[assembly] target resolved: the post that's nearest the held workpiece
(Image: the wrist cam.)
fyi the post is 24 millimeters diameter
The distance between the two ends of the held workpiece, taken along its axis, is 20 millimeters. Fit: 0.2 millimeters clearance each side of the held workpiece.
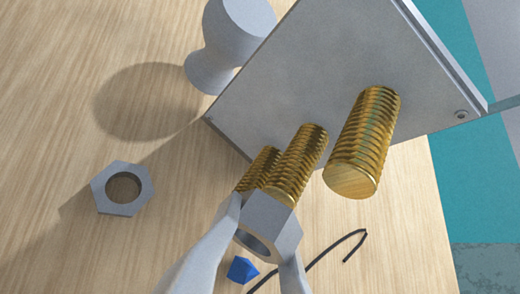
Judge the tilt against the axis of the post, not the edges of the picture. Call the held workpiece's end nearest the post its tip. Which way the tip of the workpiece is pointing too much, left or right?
It points too much to the right.

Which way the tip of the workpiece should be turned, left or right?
It should be turned to the left.

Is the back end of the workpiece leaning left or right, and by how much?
Left, 3°
